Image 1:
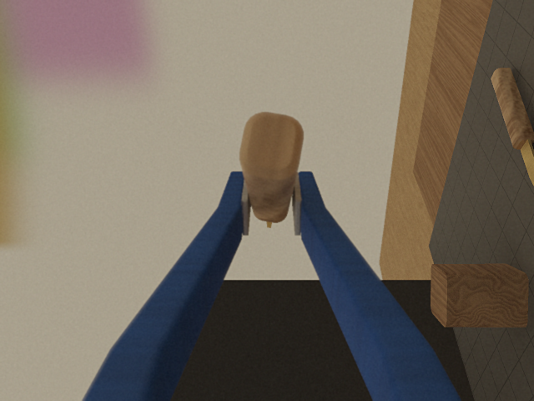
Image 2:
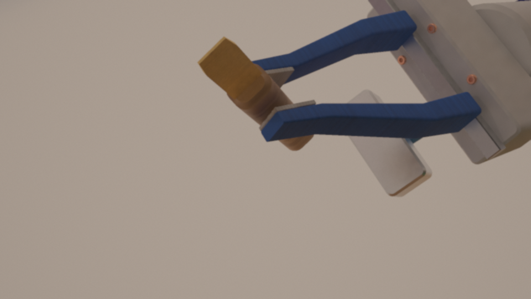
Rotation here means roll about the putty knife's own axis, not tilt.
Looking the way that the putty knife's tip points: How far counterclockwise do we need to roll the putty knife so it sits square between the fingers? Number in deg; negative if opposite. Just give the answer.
10

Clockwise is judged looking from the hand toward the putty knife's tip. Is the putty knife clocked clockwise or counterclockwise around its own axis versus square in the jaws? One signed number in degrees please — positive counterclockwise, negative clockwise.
-10

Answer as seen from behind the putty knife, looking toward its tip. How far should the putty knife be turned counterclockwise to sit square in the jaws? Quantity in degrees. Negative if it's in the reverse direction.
10

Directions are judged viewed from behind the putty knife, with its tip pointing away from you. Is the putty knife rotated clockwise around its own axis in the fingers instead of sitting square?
Yes
